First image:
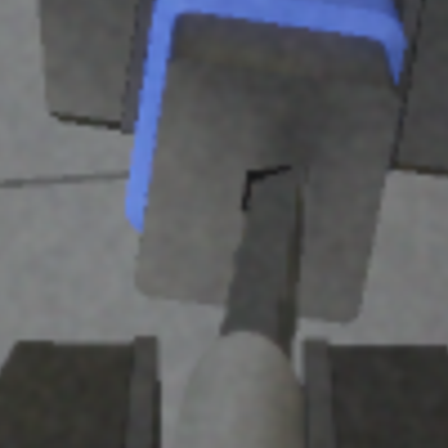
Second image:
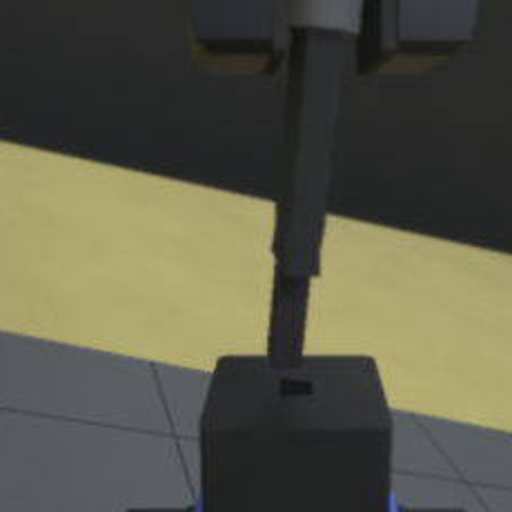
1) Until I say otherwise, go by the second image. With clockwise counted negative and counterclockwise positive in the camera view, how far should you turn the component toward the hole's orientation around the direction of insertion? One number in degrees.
-8°

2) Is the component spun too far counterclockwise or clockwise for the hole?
Counterclockwise

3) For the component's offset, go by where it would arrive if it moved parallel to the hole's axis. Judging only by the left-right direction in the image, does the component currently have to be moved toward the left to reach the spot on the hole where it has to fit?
No

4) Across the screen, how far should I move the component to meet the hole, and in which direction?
1.1 mm to the right

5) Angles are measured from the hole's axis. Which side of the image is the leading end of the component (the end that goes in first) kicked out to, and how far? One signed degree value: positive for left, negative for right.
6°

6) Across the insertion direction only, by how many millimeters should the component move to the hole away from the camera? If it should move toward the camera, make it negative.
+1.5 mm
